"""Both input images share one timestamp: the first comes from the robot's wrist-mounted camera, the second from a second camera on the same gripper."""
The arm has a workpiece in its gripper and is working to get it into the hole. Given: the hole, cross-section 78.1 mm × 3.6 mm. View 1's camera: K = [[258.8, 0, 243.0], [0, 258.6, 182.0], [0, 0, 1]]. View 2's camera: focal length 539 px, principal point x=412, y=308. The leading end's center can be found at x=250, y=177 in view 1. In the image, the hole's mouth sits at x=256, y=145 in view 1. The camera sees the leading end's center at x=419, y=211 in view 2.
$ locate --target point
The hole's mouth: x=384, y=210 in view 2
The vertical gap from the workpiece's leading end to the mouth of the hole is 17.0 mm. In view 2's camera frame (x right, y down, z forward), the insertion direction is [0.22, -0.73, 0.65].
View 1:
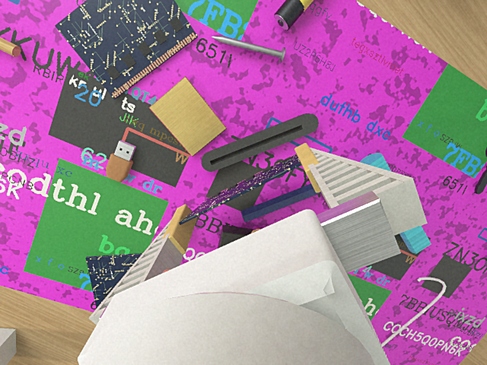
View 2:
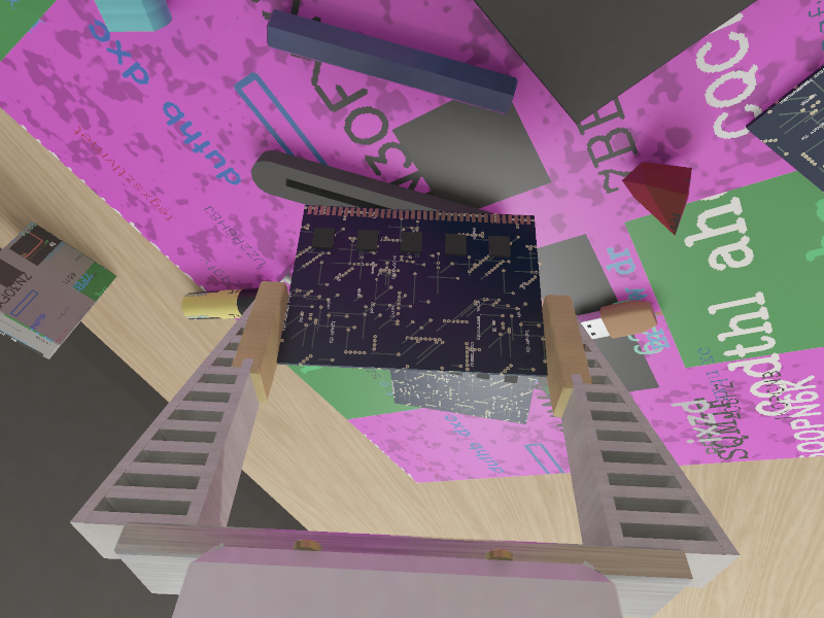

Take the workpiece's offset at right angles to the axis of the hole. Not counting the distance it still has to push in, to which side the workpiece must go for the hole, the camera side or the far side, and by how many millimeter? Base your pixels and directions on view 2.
To the far side, 19.8 mm.
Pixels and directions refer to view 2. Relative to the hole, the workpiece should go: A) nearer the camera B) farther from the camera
B
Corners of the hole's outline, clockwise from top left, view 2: x=285, y=178, x=485, y=235, x=482, y=242, x=285, y=186
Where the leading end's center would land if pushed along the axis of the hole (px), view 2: x=429, y=181
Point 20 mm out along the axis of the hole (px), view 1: x=260, y=149
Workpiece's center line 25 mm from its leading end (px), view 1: x=245, y=184
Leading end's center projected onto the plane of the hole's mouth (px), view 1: x=248, y=172
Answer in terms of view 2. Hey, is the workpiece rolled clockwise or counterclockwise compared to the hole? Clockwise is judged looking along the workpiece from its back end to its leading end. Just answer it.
Counterclockwise
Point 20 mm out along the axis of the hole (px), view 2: x=370, y=245
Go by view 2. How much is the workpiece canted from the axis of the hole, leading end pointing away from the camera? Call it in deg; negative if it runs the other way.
-9
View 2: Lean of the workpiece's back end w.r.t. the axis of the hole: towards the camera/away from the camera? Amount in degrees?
9° away
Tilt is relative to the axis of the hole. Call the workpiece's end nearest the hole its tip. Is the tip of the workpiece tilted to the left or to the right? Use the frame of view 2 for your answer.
The tip is tilted to the left.
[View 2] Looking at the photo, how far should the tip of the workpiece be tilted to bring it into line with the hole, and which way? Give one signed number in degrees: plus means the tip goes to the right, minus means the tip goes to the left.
13°
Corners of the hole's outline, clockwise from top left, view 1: x=209, y=161, x=301, y=124, x=302, y=129, x=211, y=165
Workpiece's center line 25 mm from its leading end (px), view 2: x=416, y=274
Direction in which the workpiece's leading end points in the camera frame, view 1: [0.16, -0.19, 0.97]
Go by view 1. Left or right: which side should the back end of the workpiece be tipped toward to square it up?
Right
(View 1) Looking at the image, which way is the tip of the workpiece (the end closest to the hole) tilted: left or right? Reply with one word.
right
